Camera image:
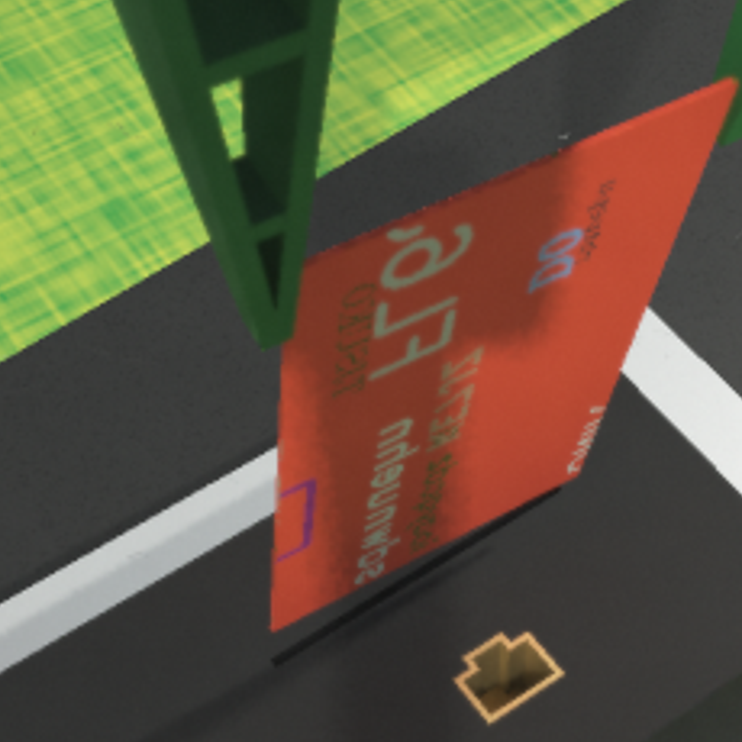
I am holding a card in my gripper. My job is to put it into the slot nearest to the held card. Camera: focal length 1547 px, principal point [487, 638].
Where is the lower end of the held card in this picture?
[429, 548]
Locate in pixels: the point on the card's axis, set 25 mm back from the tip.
[450, 467]
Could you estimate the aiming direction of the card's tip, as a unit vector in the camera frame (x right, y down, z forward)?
[-0.14, 0.39, 0.91]
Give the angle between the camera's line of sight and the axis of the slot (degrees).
31
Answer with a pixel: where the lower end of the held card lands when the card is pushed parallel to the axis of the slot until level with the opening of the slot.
[430, 583]
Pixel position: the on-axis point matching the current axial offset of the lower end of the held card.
[419, 536]
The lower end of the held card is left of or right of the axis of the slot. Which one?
right
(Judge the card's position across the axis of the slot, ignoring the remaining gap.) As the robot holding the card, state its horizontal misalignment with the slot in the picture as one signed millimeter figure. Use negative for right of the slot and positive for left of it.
-1 mm
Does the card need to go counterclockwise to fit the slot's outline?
Yes
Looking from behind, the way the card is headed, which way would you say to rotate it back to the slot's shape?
Counterclockwise.
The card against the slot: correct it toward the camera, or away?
away
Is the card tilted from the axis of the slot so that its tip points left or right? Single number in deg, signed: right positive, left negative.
-7
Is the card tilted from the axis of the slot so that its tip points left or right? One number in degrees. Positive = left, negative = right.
7
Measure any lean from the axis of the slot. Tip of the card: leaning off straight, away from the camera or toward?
Away
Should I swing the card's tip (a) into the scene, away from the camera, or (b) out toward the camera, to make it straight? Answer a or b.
b
